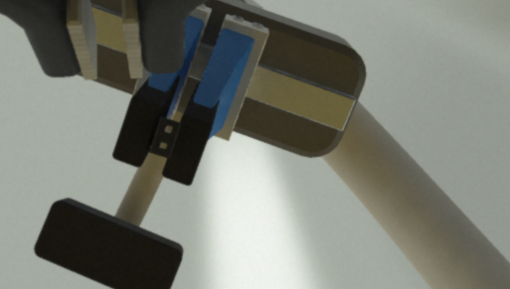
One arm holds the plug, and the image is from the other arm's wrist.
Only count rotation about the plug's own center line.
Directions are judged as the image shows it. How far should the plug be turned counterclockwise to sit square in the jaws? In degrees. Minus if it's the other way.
-2

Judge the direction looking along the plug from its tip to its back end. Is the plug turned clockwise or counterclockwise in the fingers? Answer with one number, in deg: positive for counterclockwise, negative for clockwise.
2
